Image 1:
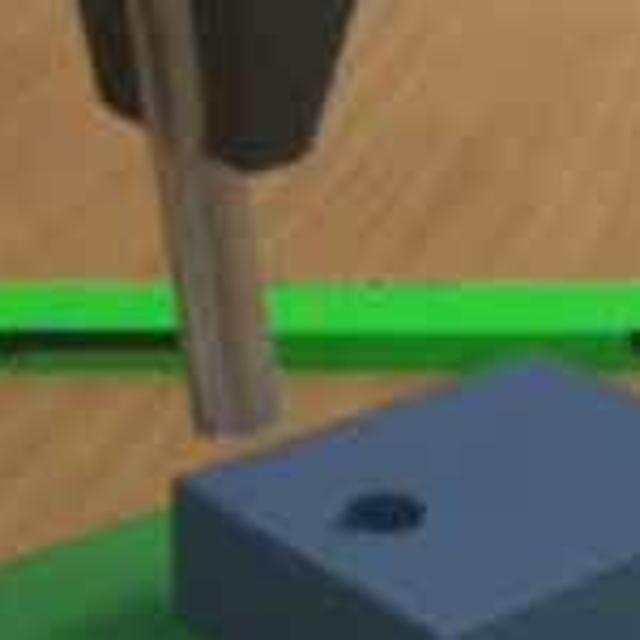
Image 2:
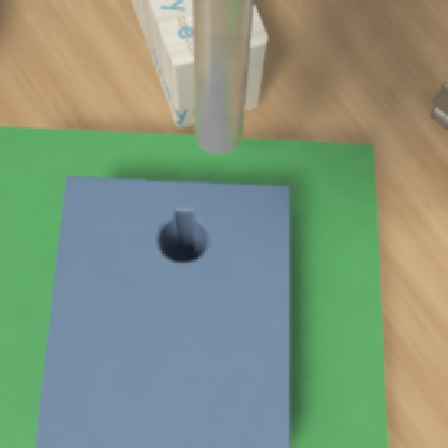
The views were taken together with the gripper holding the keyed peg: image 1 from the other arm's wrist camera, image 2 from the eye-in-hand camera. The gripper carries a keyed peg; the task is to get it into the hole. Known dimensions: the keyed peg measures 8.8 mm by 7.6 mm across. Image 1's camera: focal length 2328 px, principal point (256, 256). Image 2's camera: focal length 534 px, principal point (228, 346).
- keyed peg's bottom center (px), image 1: (241, 416)
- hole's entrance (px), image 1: (379, 511)
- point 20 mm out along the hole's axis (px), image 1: (382, 322)
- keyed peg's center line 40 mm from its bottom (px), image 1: (185, 20)
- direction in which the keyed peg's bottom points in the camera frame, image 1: [0.12, 0.89, 0.44]
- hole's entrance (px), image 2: (183, 238)
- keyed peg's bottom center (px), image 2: (218, 135)
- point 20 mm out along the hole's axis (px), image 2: (177, 174)
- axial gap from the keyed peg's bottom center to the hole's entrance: 11.9 mm
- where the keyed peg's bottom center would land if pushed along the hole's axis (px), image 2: (217, 176)
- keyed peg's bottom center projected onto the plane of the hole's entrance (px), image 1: (242, 528)
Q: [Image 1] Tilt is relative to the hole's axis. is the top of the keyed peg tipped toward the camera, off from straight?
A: yes
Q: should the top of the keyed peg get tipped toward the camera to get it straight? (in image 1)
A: no
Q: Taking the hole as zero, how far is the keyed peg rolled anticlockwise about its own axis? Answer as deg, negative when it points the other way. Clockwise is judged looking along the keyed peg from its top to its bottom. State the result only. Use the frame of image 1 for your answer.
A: +1.6
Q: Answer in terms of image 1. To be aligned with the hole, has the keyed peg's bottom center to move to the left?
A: no
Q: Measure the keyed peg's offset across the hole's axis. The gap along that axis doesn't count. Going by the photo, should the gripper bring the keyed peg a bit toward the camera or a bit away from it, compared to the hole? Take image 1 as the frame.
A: A bit away from the camera, 3.7 mm.
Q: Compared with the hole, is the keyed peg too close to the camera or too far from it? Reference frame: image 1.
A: Too close
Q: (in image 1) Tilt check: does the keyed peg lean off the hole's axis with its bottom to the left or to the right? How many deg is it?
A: right, 6.5 degrees
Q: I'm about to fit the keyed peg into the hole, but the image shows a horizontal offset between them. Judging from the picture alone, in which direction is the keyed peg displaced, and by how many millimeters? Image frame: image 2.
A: Right, 6.3 mm.
